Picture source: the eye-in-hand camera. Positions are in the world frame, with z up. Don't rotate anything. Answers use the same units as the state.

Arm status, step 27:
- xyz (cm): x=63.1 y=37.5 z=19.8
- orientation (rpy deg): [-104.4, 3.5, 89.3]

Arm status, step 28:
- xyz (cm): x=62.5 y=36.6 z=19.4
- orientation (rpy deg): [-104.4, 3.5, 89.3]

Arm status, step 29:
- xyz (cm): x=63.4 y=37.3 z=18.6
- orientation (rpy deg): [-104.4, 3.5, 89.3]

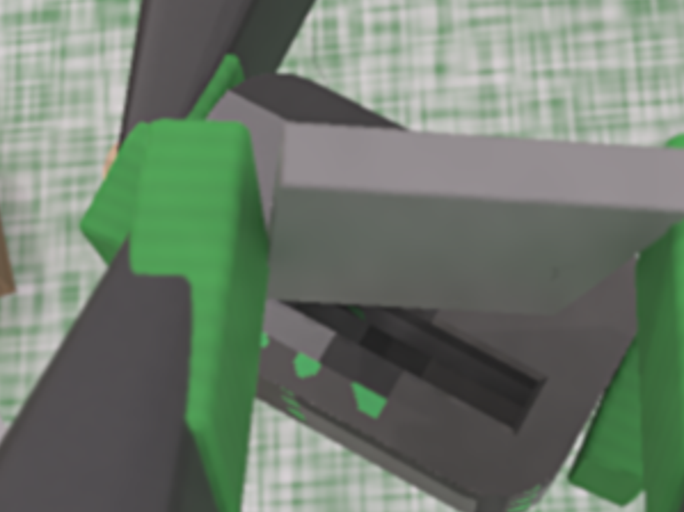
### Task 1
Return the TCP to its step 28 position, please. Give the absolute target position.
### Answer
x=62.5 y=36.6 z=19.4
